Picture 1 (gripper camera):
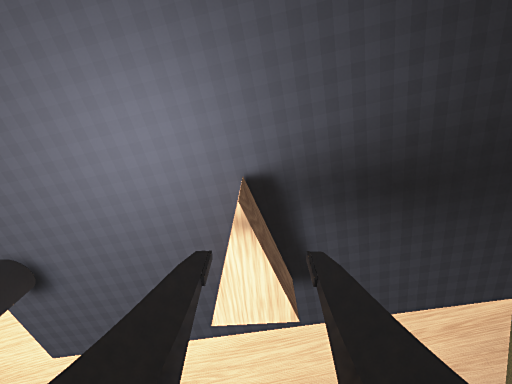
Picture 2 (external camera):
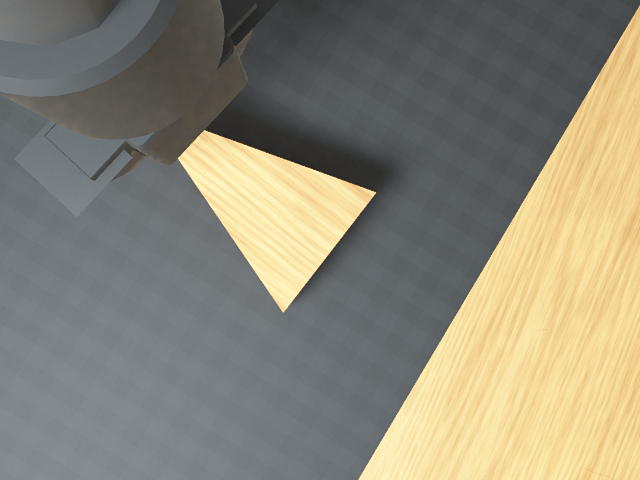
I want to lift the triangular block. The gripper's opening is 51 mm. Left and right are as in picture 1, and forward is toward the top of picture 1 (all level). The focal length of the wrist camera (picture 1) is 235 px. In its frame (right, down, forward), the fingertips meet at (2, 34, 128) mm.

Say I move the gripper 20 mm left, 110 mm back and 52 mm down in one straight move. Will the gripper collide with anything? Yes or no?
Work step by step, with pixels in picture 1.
Path of the gripper's tip: (259, 254) to (237, 311)
Height above the table: 70 mm to 18 mm
After 61 mm, a finger hits the triangular block at (282, 288).
Answer: Yes

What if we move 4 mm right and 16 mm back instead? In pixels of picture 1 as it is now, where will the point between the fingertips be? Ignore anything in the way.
(266, 277)

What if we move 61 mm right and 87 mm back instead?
(346, 355)

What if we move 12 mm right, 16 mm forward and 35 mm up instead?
(290, 280)

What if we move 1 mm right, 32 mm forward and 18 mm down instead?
(261, 186)

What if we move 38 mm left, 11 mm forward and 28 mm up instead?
(169, 276)

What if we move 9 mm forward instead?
(259, 240)

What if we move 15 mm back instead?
(258, 275)
